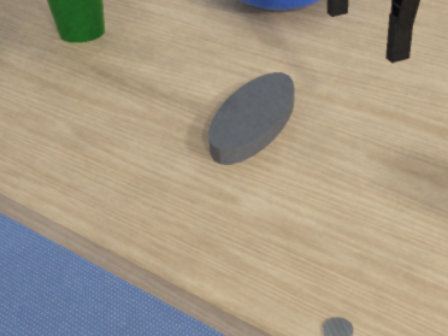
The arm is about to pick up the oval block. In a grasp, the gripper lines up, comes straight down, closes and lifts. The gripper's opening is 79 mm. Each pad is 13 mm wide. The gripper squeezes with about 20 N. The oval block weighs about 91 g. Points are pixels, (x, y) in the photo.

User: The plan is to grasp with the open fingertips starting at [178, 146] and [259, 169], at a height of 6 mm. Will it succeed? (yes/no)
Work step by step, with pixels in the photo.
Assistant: Way in: clear.
The fingers overlap it by 10 mm from their tips.
They meet a corner or a slope.
That's too steep for friction to hold.
Answer: no
